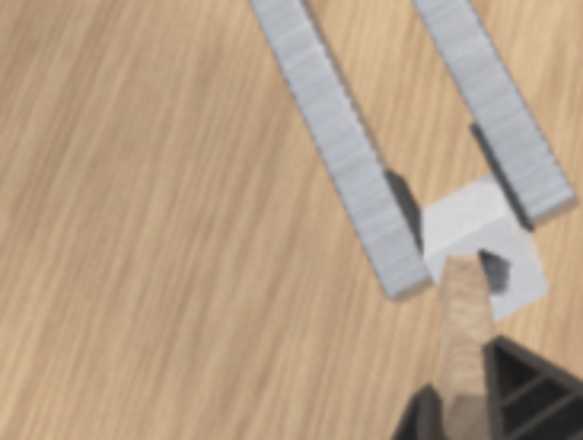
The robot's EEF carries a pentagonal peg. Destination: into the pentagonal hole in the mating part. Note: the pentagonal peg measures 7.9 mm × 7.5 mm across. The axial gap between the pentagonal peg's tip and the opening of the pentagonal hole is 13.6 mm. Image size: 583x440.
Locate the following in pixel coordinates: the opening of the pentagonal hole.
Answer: (486, 275)
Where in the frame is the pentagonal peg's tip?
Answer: (462, 275)
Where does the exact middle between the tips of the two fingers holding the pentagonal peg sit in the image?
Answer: (476, 392)
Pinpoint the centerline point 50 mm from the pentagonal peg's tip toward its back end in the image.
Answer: (474, 390)
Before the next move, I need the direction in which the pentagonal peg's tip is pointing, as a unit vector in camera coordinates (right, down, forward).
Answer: [0.02, 0.01, 1.00]
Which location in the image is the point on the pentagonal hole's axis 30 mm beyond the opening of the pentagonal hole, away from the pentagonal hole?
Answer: (500, 354)
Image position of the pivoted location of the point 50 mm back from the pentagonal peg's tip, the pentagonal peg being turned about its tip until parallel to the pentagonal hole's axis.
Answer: (485, 434)
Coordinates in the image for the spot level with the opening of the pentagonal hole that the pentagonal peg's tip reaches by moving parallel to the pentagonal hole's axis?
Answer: (458, 244)
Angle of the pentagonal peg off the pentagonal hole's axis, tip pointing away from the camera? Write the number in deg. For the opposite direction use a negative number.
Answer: 6
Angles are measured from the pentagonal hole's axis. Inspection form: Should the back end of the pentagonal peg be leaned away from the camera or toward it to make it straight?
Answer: The back end should be leaned 6° away from the camera.
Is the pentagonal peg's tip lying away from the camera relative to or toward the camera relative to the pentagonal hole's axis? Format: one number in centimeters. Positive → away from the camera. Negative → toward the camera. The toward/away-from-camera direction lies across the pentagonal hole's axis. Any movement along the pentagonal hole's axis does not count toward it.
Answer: -0.61
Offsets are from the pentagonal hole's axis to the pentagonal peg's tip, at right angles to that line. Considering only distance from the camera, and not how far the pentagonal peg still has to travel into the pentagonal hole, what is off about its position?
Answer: It is too close to the camera
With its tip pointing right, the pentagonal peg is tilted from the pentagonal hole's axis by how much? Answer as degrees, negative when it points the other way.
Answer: 1
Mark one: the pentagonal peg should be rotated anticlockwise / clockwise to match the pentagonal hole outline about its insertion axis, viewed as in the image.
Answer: clockwise
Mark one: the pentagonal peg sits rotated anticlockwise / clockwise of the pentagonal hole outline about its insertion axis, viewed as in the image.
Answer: anticlockwise
